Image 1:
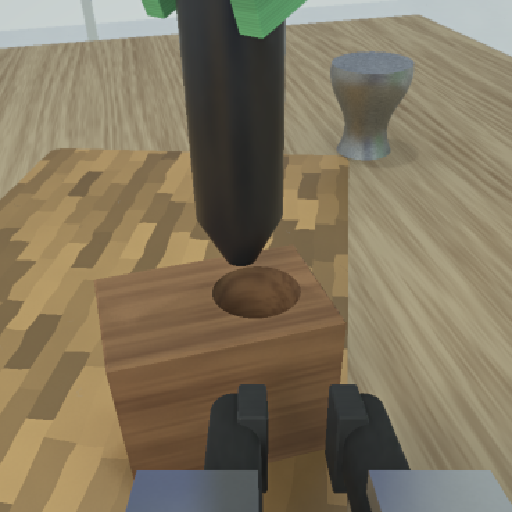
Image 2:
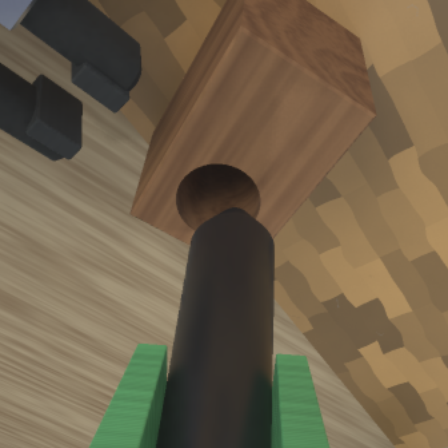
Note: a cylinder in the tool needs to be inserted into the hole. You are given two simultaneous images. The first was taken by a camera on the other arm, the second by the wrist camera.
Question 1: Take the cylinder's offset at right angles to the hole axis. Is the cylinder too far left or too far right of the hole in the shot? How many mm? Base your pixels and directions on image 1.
Left, 4.0 mm

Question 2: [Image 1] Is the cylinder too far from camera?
Yes

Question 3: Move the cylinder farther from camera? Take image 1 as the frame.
No
